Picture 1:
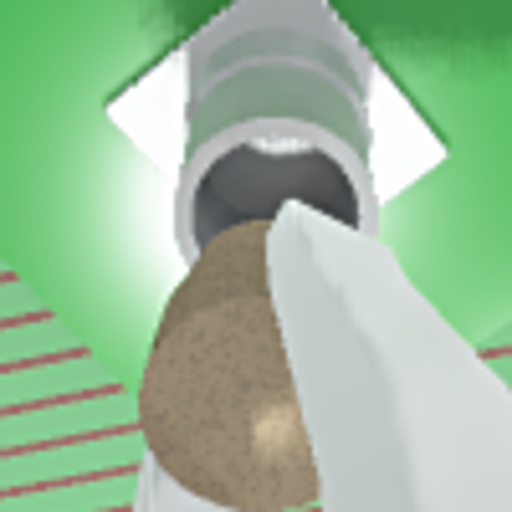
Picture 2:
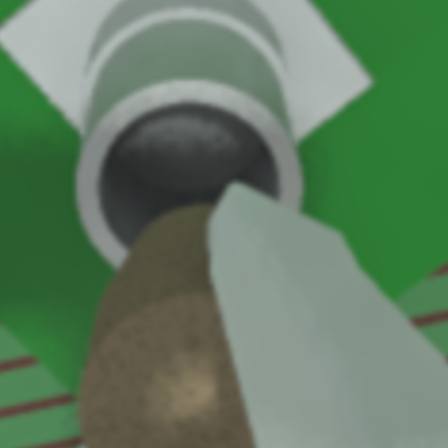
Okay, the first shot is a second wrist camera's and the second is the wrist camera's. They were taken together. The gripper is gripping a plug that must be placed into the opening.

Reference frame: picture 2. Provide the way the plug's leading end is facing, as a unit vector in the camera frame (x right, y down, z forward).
[-0.03, -0.44, 0.90]
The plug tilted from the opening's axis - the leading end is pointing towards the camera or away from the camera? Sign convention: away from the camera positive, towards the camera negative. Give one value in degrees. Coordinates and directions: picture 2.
0
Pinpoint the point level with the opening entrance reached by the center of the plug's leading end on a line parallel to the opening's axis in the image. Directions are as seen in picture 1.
x=265, y=213
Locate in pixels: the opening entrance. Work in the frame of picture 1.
x=275, y=217
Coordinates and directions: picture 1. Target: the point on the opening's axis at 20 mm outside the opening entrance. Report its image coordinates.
x=275, y=256
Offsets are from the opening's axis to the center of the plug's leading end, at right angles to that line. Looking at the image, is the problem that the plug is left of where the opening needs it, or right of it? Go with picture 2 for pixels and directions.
It's right of it.
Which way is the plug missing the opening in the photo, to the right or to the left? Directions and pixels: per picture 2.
It's missing it to the right.
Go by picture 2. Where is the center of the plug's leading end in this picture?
x=203, y=278
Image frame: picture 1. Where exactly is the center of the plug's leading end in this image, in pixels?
x=263, y=288
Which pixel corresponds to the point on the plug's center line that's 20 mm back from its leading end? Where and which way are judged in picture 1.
x=262, y=340
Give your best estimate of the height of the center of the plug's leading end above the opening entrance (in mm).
36.4
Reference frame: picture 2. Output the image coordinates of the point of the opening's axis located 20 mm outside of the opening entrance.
x=190, y=233
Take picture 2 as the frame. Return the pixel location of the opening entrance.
x=189, y=190
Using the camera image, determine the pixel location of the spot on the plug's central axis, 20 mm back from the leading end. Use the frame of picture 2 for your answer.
x=205, y=335
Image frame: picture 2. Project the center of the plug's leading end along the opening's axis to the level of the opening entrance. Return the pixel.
x=199, y=194
